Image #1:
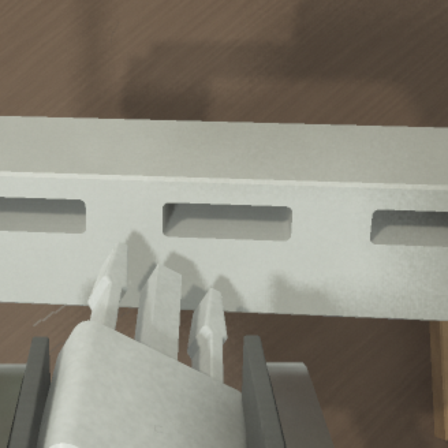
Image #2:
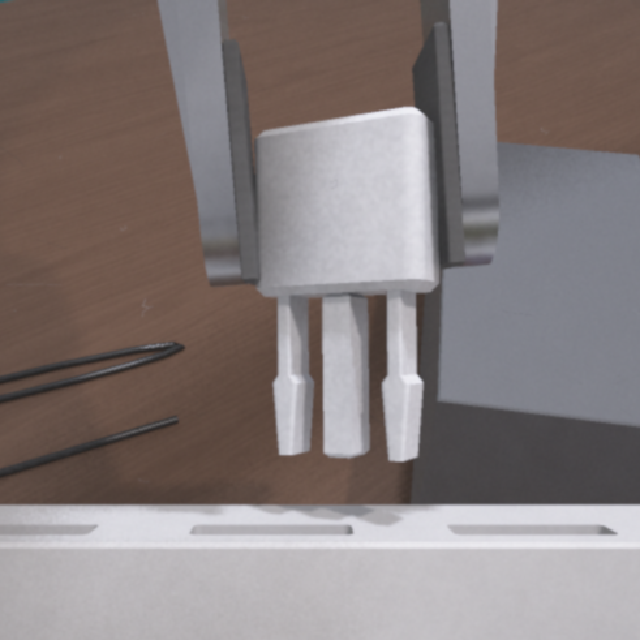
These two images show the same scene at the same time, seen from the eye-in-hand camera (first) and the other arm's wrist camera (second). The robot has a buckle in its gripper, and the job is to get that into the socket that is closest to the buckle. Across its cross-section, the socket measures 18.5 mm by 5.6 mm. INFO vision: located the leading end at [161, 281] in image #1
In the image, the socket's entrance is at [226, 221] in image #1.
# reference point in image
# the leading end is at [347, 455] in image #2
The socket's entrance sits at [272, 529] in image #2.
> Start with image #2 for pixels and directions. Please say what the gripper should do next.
Twist the buckle 28 deg counterclockwise, as seen from its tail end. Move the buckle 8.8 mm left and 5.3 mm toward the camera. Then guide it straight in.
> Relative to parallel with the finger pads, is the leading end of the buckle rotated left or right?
Left
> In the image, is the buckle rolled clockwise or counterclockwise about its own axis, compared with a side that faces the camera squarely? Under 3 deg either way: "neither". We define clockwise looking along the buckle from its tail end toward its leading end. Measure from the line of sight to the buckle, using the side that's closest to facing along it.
Clockwise
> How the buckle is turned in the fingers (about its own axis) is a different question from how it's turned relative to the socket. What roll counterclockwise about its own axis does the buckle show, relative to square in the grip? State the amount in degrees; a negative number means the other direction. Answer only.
-28
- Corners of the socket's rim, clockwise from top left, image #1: [162, 202], [292, 206], [290, 241], [162, 236]
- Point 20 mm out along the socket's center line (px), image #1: [228, 304]
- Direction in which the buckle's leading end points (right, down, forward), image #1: [0.06, -0.34, 0.94]
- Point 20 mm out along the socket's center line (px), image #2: [272, 355]
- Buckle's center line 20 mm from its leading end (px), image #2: [345, 290]
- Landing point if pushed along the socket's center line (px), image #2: [347, 520]
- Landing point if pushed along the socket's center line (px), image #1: [164, 250]
